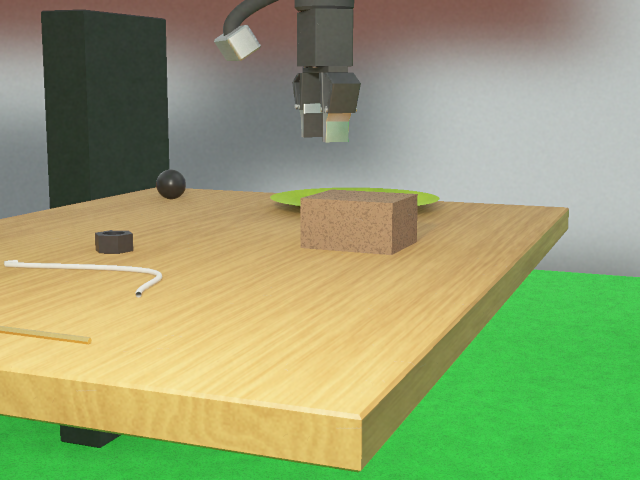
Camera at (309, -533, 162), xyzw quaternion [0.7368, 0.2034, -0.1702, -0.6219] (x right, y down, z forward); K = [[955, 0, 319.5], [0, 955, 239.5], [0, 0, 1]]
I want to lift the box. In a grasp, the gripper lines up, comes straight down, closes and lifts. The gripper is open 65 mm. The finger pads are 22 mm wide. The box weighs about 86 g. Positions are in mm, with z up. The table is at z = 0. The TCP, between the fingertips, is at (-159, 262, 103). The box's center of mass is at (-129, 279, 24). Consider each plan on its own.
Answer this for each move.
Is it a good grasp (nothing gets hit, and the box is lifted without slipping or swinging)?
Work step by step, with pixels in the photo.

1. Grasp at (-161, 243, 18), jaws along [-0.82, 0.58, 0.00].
Open fingertips: (298, 223) and (325, 233)
Their height above the table: 18 mm
Way in: clear.
The fingers overlap it by 30 mm from their tips.
They meet a corner or a slope.
That's too steep for friction to hold.
Answer: No.

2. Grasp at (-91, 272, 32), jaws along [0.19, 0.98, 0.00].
Open fingertips: (370, 220) and (411, 213)
Their height above the table: 32 mm
Way in: a finger hits the box at (411, 196).
Answer: No.
